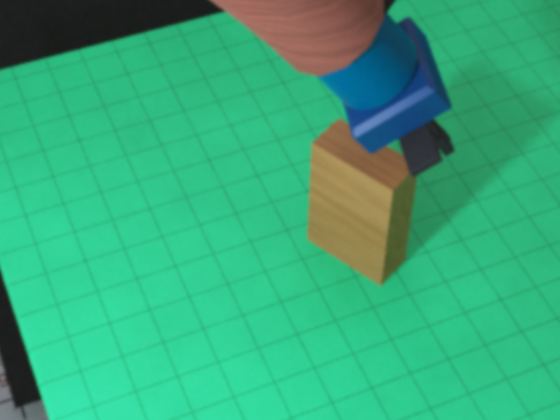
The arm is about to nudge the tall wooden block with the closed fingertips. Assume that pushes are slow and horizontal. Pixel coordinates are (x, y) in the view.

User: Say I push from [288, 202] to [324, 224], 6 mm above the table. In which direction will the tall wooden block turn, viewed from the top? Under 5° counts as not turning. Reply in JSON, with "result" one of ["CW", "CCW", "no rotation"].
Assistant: {"result": "no rotation"}
